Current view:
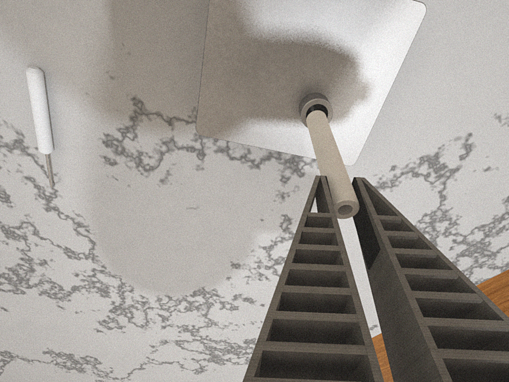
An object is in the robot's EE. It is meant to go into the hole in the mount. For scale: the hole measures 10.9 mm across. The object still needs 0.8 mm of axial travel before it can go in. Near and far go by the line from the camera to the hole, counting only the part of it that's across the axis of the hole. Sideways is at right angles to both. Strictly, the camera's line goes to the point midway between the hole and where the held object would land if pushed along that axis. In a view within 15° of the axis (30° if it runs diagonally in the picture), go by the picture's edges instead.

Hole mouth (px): (316, 114)
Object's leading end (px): (316, 119)
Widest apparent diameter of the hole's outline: 23 px
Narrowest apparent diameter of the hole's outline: 20 px
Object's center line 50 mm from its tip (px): (337, 187)
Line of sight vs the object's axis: 31°
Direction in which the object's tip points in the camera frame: [-0.01, -0.68, 0.74]
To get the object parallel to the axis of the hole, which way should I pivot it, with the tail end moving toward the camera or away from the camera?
Toward
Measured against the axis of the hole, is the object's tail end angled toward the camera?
No
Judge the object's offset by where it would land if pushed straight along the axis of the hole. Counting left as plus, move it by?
-1.2 mm
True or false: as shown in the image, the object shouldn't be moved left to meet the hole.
True
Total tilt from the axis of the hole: 8°
